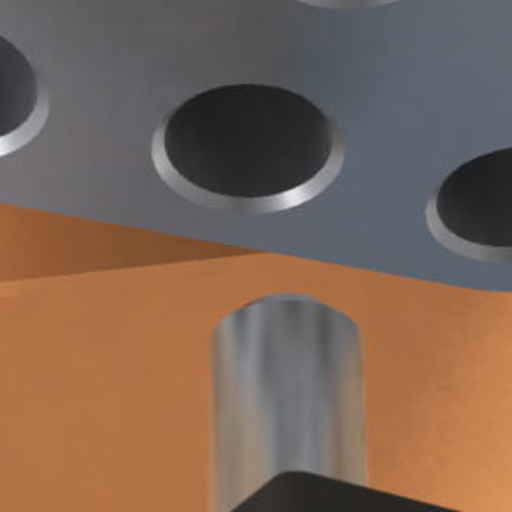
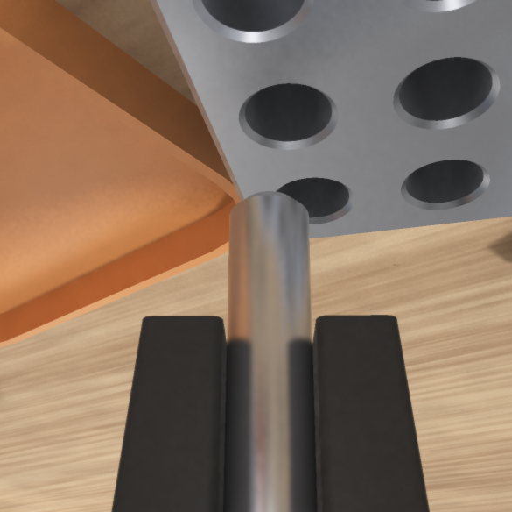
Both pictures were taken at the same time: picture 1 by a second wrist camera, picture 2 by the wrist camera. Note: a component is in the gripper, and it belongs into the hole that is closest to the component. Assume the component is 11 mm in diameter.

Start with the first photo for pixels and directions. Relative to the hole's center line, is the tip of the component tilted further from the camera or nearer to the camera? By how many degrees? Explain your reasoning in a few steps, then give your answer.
Tip at [285, 322]
10 mm back along its center line: [287, 445]
If it were straight, that would be at [287, 445]
The difference has a component of 0.1 px nearer to the camera
At about 6.9 px/mm, that's 0.1 / 6.9 = 0.0 mm
Its rear end leans asin(0.0 / 10) = 0° that way
Answer: 0 degrees

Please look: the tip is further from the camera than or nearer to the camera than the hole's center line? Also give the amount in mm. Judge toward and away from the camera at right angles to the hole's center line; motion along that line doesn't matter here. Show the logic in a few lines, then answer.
The first photo: tip at [285, 322], hole at [248, 153]
The second photo: tip at [269, 206], hole at [288, 118]
Let g be the gap along the axis, d the offset away from the first photo's camera, and s the offset to the right in the first photo
s ≈ 2.6 mm
In the first photo it looks 11.6 mm out along the axis: 0.77 g + 0.64 d - 0.01 s = 11.6
In the second photo it looks -2.9 mm across the axis (right is positive): -0.88 d + 0.47 s = -2.9
Solving: g = 11.2 mm, d = 4.7 mm
Answer: Further, 4.7 mm
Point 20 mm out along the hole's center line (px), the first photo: [248, 395]
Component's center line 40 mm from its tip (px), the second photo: [270, 496]
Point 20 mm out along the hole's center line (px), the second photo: [290, 244]
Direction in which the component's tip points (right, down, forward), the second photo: [0.00, -0.92, 0.39]
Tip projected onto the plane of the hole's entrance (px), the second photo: [268, 139]
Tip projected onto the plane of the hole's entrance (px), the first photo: [284, 194]
